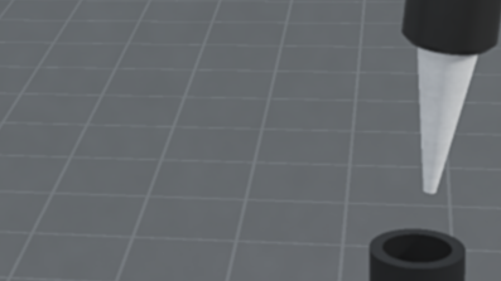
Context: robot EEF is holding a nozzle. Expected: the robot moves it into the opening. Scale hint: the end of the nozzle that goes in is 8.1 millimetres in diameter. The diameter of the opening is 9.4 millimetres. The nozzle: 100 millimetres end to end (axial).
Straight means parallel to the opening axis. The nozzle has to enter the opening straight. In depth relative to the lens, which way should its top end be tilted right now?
Toward the lens

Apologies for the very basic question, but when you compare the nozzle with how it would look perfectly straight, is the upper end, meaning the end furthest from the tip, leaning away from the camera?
Yes

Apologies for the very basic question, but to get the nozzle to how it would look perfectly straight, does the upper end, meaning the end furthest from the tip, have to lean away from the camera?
No

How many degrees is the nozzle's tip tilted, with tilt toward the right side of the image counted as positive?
-6.0°

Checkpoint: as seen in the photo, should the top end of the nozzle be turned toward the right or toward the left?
left

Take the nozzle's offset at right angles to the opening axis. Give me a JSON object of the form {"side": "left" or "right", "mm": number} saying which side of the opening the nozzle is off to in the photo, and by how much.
{"side": "right", "mm": 2}

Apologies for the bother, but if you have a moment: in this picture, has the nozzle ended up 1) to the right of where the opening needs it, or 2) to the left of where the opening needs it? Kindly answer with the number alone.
1

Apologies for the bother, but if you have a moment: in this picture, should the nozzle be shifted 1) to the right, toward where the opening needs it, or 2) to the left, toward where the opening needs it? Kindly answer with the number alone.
2
